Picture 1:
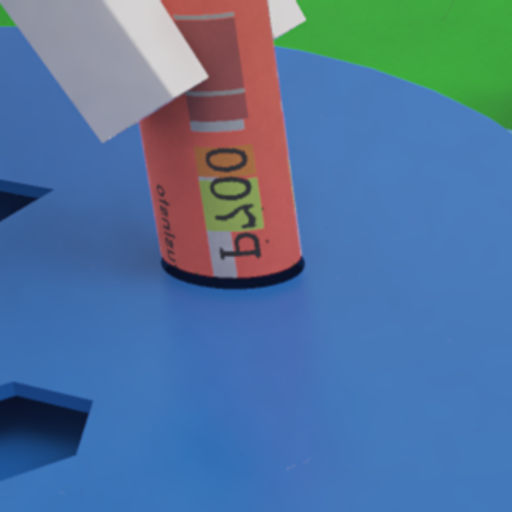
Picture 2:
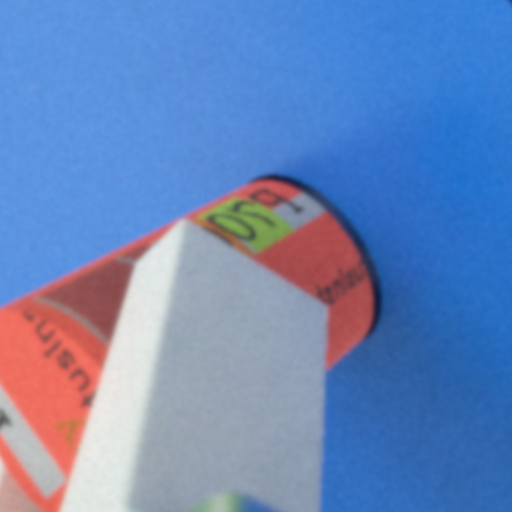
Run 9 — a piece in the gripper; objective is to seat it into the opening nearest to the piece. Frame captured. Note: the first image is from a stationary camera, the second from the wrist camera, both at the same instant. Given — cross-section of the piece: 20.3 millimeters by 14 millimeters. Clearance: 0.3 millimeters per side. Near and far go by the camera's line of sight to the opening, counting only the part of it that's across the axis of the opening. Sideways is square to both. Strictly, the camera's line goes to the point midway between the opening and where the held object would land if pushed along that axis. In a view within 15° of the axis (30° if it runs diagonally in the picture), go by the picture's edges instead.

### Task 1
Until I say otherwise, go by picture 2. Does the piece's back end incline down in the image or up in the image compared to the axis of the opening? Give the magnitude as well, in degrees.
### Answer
0°

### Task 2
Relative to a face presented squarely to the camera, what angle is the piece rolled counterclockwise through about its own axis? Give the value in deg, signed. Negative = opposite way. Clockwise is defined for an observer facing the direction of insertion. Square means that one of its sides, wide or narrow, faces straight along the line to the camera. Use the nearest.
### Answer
7
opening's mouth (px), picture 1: (232, 262)
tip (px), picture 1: (230, 251)
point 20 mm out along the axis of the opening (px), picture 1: (211, 121)
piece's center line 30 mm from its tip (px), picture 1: (198, 35)
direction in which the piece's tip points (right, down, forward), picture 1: [0.06, 0.88, 0.48]
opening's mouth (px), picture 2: (306, 259)
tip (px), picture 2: (299, 264)
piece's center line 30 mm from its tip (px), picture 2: (117, 386)
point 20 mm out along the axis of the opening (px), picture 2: (199, 331)
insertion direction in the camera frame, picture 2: [0.40, -0.15, 0.91]
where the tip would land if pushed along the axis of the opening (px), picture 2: (306, 259)
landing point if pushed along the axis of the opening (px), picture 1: (232, 262)
